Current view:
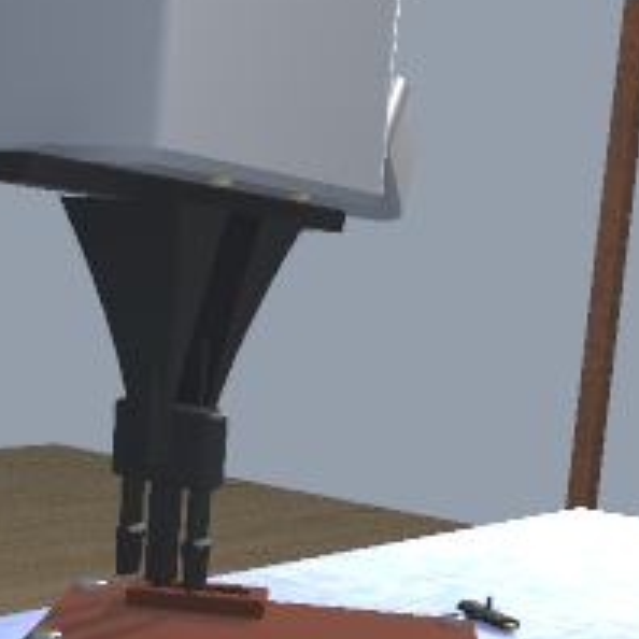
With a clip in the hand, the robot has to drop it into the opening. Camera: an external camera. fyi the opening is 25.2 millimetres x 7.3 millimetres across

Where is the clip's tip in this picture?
(160, 580)
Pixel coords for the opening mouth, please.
(198, 587)
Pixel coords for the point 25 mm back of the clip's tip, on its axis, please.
(166, 481)
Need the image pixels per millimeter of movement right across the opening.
4.1
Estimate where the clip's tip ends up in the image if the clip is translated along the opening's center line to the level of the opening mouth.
(160, 584)
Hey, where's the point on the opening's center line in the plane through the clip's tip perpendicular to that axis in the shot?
(199, 583)
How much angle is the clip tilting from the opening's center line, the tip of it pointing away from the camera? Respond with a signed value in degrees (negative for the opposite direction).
2.3
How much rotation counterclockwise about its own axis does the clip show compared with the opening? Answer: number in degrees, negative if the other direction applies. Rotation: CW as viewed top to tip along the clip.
-27.8
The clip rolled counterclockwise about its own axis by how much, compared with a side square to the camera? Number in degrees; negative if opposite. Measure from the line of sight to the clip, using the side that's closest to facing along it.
-35.3
